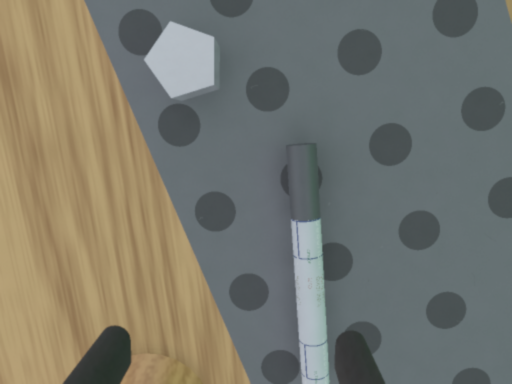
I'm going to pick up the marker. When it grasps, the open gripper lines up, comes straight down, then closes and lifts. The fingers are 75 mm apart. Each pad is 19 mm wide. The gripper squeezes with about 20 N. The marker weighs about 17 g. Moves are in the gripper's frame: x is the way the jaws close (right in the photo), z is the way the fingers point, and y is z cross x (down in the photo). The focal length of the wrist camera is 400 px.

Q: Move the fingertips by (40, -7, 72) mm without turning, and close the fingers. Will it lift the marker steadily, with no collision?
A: No
